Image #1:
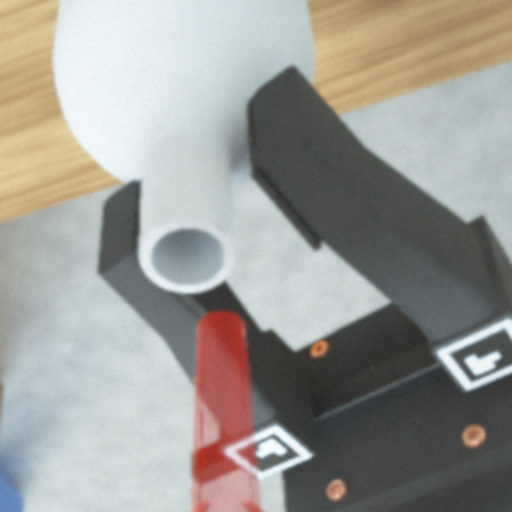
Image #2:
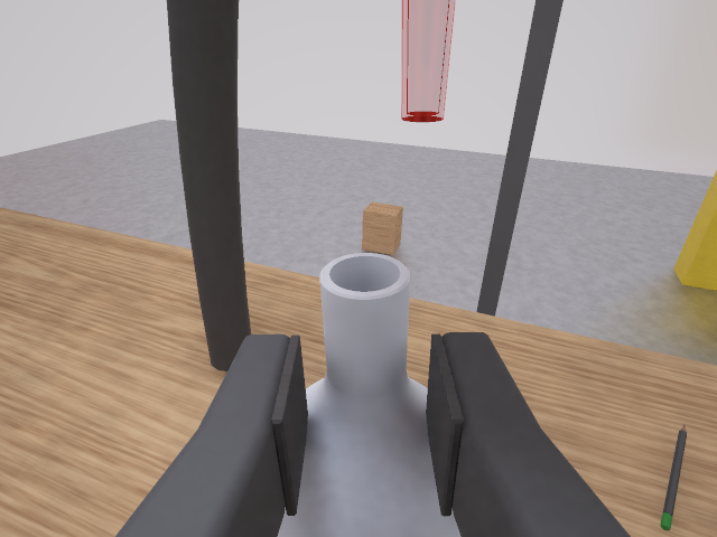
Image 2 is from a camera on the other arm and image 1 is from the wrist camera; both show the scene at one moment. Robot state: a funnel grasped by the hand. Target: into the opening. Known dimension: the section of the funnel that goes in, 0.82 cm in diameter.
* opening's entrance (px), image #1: (188, 258)
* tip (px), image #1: (220, 328)
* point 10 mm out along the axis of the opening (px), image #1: (188, 302)
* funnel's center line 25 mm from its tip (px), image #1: (225, 477)
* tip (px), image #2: (422, 118)
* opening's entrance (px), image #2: (364, 272)
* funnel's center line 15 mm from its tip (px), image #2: (428, 6)
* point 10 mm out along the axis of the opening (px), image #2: (364, 219)
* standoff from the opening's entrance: 24.8 mm
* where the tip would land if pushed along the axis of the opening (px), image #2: (415, 258)
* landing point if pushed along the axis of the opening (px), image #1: (215, 209)
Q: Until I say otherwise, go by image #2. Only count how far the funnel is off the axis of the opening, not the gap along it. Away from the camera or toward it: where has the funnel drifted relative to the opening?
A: Away from it
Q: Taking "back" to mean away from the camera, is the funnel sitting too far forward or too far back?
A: too far back
